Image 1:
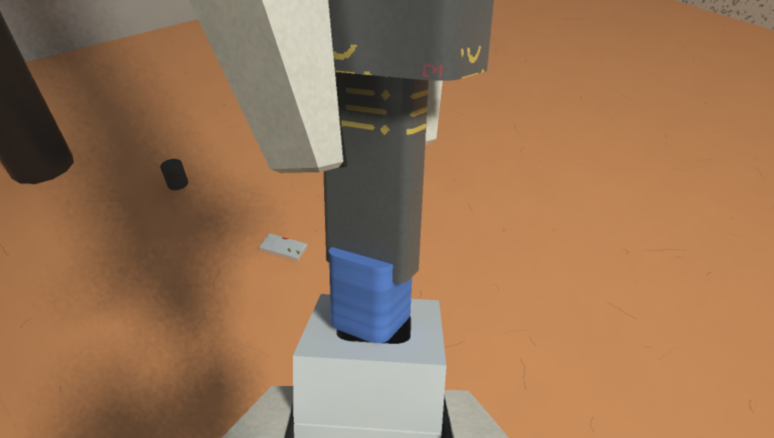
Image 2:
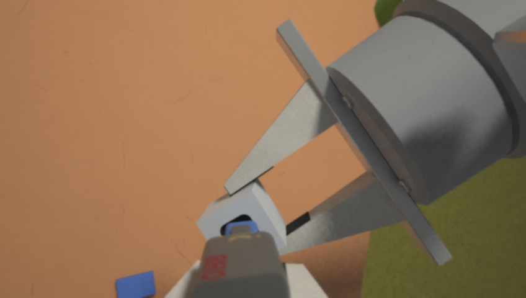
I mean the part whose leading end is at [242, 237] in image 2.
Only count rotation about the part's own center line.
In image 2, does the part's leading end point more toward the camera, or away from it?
away

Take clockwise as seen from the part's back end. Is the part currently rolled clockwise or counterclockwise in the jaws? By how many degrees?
counterclockwise, 8°
